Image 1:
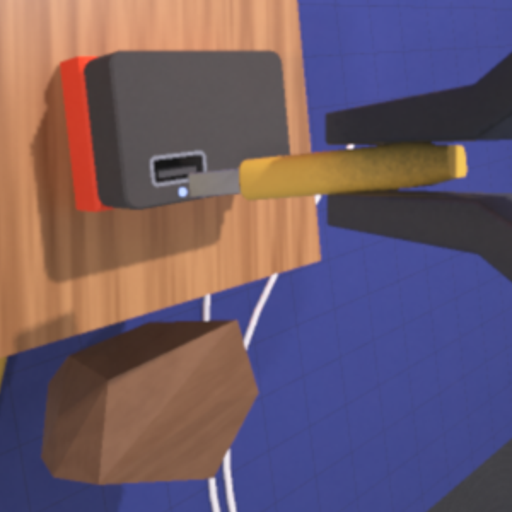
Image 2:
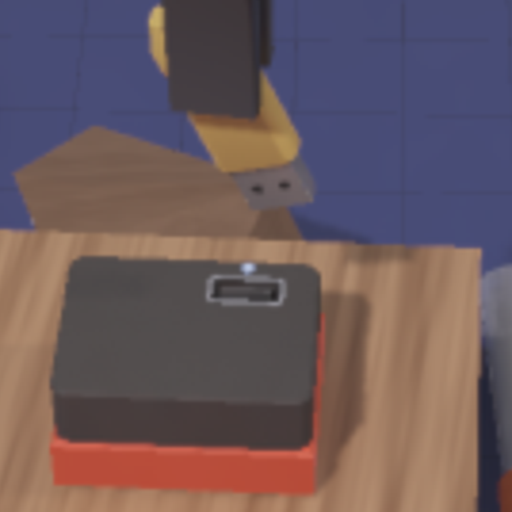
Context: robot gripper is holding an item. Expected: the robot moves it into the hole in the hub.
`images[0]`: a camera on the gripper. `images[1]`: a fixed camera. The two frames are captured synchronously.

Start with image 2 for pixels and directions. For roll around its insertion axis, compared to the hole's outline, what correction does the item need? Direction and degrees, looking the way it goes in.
Counterclockwise 5°
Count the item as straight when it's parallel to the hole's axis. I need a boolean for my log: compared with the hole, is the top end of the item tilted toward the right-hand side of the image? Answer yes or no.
no
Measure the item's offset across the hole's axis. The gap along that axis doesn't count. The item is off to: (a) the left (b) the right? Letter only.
b
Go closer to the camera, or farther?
Closer.
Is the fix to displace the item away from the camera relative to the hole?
No
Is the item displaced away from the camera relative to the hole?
Yes
